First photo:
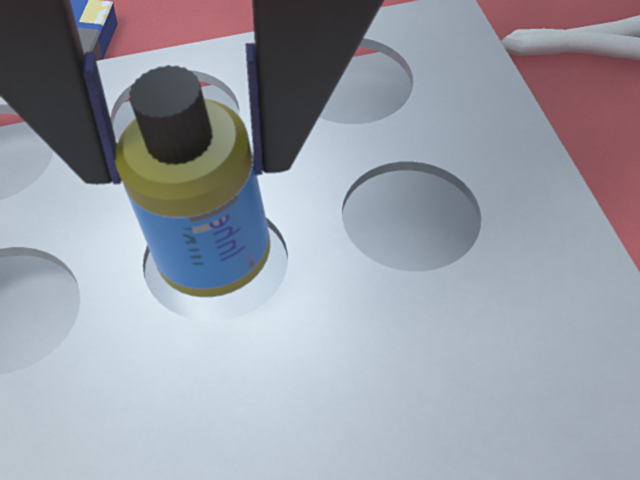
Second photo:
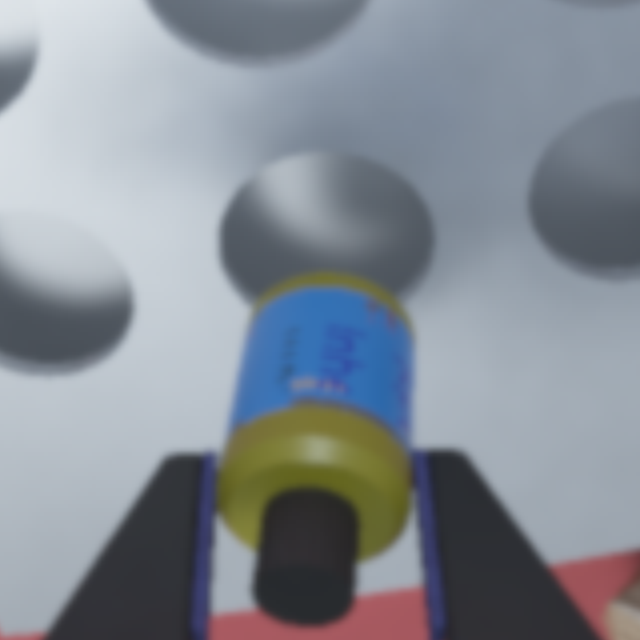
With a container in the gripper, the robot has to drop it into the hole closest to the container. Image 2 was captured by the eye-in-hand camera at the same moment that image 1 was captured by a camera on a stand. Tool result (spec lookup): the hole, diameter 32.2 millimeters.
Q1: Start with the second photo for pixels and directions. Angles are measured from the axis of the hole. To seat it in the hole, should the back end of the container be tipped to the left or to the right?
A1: right

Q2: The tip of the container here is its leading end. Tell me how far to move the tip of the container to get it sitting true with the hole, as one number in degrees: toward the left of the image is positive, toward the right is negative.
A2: 5.2°

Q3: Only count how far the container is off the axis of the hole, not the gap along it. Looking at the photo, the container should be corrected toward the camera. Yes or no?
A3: Yes

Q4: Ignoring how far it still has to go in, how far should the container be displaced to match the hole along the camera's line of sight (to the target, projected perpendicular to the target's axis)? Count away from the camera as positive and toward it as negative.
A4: -6.8 mm

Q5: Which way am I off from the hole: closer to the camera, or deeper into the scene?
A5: Deeper into the scene.
